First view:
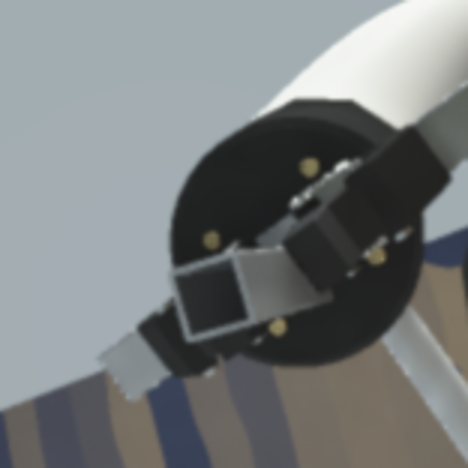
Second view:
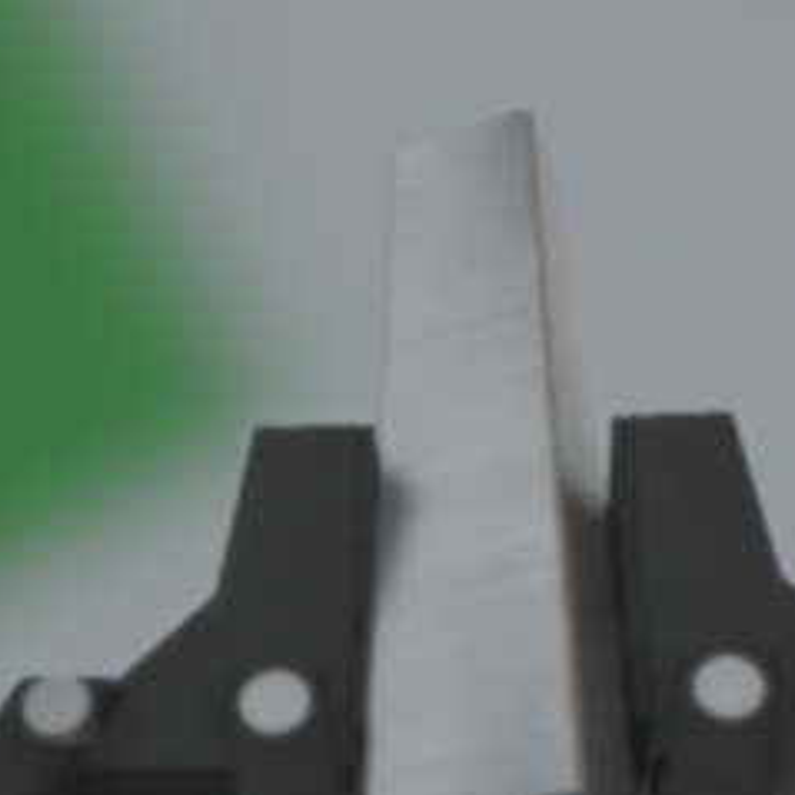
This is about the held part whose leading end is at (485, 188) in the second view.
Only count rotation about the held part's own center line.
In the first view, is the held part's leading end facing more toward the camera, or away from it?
toward
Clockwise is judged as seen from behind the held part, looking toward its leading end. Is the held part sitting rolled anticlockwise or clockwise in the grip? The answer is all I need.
anticlockwise
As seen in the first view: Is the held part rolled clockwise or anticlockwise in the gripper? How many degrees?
clockwise, 19 degrees
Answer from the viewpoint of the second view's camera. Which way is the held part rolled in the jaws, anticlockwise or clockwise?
anticlockwise
